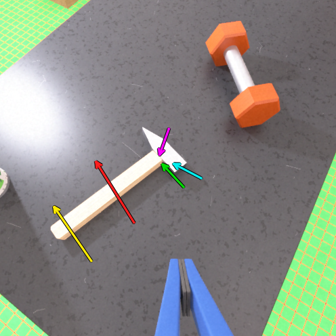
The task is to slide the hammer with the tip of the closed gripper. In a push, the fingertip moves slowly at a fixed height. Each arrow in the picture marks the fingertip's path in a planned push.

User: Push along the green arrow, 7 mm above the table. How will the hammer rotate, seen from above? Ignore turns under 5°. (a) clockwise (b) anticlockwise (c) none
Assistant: c
